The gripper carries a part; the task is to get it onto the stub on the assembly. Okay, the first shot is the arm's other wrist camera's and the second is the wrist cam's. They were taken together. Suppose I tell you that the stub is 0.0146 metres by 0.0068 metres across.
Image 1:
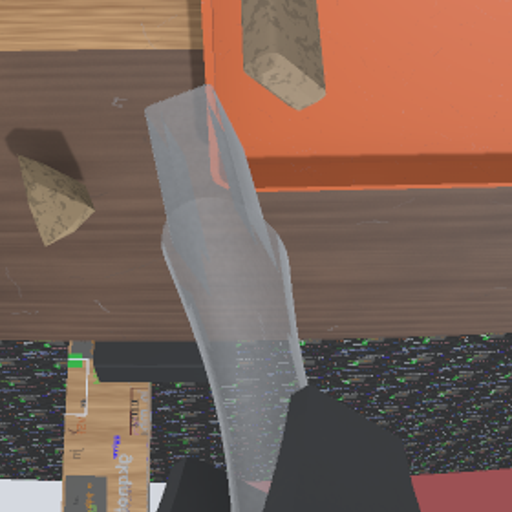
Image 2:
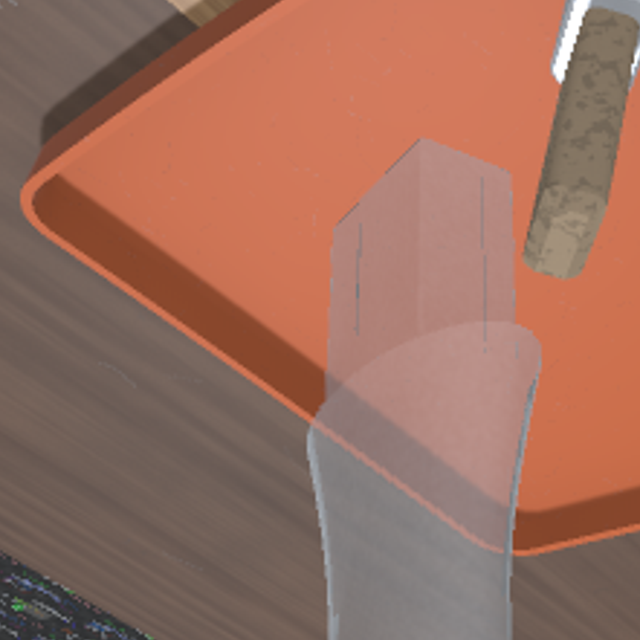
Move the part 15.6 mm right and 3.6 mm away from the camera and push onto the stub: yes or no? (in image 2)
No. Tilt the part's tail end 12° left and 3° toward the camera, pivoting on its leading end. Turn it 23° counterclockwise, as seen from its tail end. Then make that move, and slide it straight on.
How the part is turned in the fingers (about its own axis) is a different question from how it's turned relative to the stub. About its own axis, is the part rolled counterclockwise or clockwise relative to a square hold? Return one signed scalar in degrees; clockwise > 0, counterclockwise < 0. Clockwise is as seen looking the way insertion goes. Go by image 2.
+31
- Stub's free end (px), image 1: [286, 90]
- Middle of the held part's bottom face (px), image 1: [195, 129]
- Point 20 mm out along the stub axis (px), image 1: [293, 203]
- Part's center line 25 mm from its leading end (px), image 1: [228, 261]
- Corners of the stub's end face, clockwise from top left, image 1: [254, 77], [272, 68], [316, 102], [298, 110]
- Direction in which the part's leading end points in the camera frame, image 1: [-0.22, -0.80, 0.56]
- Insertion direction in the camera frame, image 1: [-0.02, -0.87, 0.50]
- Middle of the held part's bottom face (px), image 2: [419, 200]
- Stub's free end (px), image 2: [561, 244]
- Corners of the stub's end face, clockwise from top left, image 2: [557, 207], [588, 216], [564, 279], [534, 271]
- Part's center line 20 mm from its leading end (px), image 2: [417, 361]
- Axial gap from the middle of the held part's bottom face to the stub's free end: 1.7 mm
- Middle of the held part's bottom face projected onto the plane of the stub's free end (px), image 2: [423, 188]
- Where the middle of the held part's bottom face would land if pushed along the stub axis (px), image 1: [195, 120]
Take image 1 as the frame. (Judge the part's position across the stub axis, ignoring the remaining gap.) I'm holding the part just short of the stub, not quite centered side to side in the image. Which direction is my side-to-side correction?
Rightward.
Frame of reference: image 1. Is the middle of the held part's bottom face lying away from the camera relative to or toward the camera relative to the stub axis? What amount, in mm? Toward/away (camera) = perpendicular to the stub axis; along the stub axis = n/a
7.2 mm away
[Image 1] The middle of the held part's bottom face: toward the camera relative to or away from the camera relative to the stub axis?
Away
